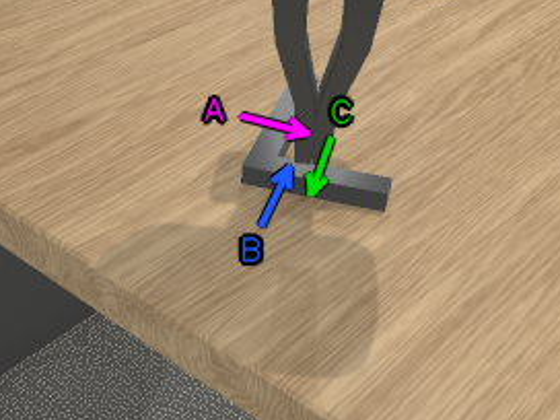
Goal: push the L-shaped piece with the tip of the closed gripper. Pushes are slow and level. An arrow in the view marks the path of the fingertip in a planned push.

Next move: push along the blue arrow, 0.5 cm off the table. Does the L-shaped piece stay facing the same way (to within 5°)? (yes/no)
yes
